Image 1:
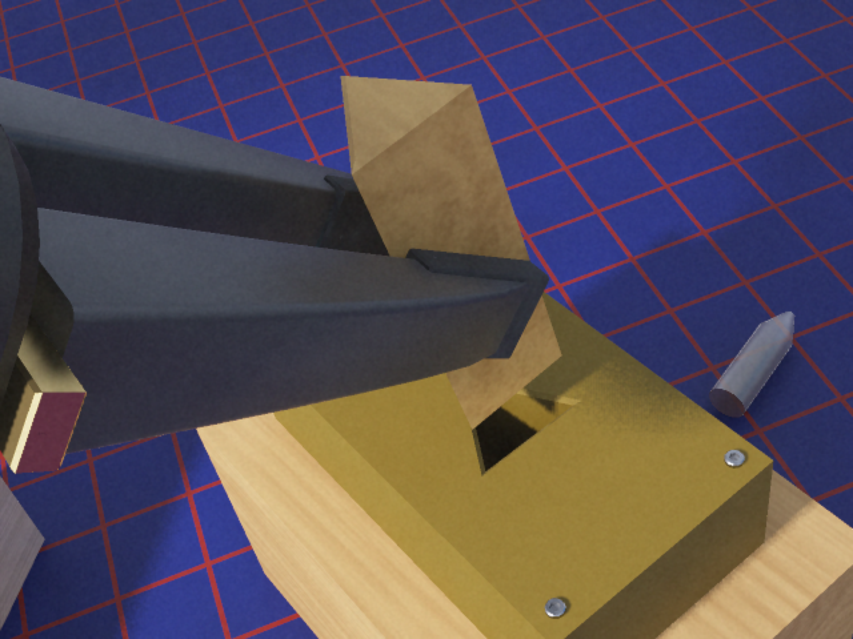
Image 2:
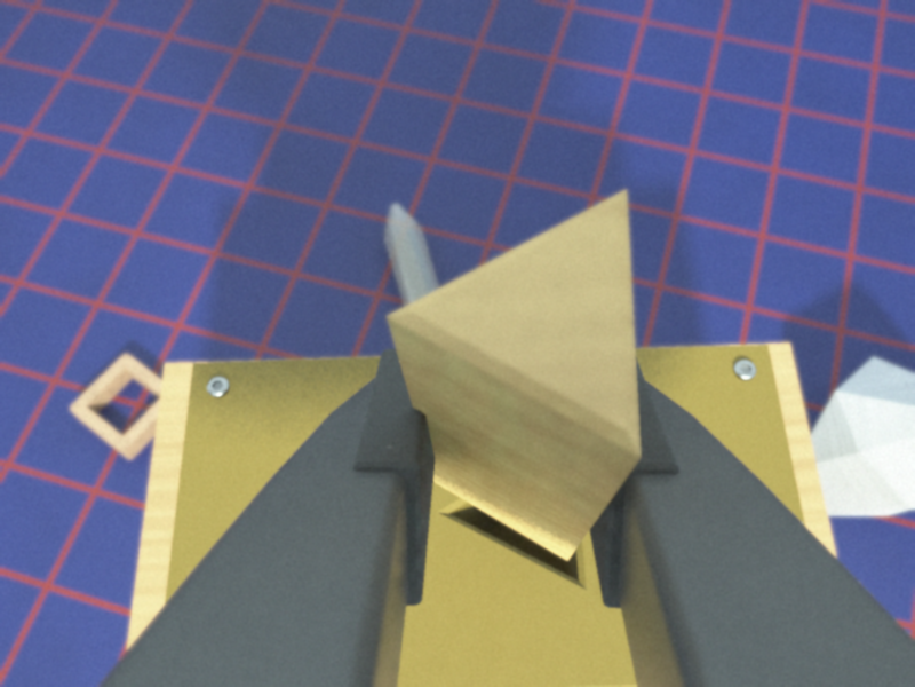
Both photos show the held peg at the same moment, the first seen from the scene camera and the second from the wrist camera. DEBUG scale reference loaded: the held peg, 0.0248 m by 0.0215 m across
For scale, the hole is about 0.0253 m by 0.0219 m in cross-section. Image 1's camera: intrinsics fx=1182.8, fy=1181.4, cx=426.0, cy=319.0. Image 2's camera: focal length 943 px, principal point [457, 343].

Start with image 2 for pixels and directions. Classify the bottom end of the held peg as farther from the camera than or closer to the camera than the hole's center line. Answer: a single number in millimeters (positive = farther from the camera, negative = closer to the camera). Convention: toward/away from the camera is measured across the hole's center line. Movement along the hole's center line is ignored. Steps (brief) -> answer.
Image 2: tip at [521, 484], hole at [531, 509]
Image 1: tip at [497, 376], hole at [507, 416]
Let g be the gap along the axis, d the offset away from image 2's camera, and s the offset to the right in image 2
s ≈ -2.3 mm
In image 2 it looks 3.7 mm out along the axis: 0.32 g + 0.95 d + 0.02 s = 3.7
In image 1 it looks 8.7 mm out along the axis: 0.62 g + 0.3 d - 0.72 s = 8.7
Solving: g = 11.3 mm, d = 0.1 mm
=> 0.1
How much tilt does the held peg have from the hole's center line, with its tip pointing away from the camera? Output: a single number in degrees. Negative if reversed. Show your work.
Tip at [521, 484]
50 mm back along its center line: [535, 402]
If it were straight, that would be at [539, 340]
The difference has a component of 59.8 px closer to the camera
At about 7.67 px/mm, that's 59.8 / 7.67 = 7.8 mm
Its top leans asin(7.8 / 50) = 9° that way, so its tip points farther from the camera
=> 9
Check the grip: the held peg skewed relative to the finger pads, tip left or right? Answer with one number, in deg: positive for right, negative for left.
1
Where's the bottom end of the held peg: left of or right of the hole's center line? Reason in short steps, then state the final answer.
Tip at [521, 484], hole at [531, 509]
Gap along the axis ≈ 11.3 mm
Pushed straight in, it lands at [519, 506]
Its miss has a component of 13.1 px left
Scale that way ≈ 5.73 px/mm
Offset = 13.1 / 5.73 = 2.3 mm
=> left
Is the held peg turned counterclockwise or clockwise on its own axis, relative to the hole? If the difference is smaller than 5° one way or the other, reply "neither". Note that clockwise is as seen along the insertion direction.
neither
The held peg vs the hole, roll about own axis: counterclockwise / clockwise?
clockwise
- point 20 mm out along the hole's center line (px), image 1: [498, 356]
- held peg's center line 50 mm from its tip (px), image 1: [433, 222]
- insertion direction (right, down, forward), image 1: [0.15, 0.67, 0.72]
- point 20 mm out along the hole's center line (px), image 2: [538, 468]
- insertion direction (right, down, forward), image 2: [0.02, 0.47, 0.88]
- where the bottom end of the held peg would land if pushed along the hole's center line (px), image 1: [502, 409]
